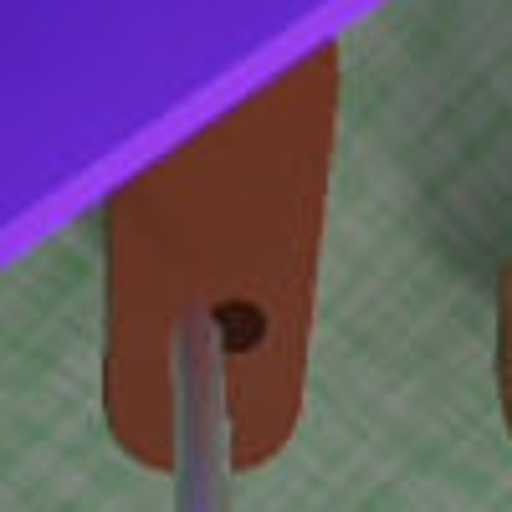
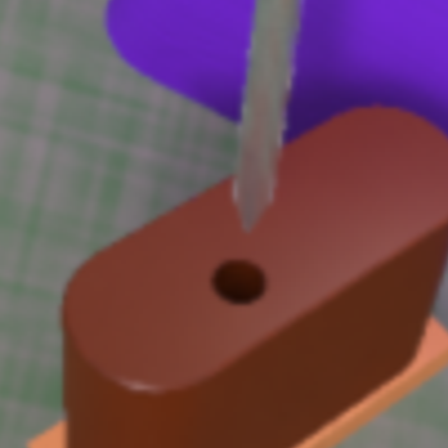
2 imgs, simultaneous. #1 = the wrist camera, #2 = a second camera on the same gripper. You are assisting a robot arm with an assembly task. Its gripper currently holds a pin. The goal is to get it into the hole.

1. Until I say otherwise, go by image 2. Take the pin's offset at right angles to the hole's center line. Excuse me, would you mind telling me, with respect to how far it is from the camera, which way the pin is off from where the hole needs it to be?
Too far from the camera
